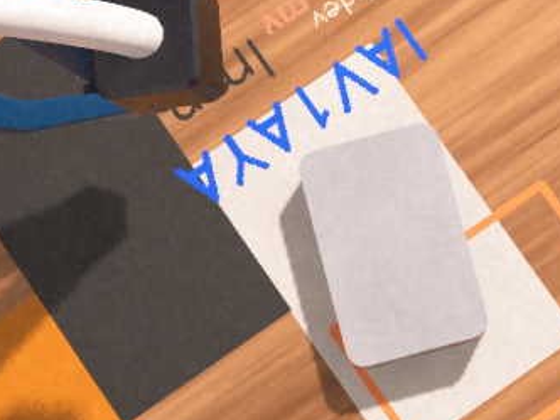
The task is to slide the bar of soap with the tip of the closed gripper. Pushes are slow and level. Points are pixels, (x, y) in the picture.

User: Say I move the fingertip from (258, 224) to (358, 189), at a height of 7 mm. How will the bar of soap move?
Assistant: It slides, and turns clockwise by about 25° (seen from above).

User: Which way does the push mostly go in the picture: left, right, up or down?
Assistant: right
